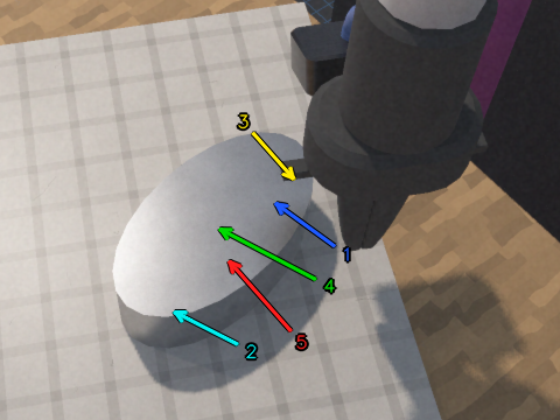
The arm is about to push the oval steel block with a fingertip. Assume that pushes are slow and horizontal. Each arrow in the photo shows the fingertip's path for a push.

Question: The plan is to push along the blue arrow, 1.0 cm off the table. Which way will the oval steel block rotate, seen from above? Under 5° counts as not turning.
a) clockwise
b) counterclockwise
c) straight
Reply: b
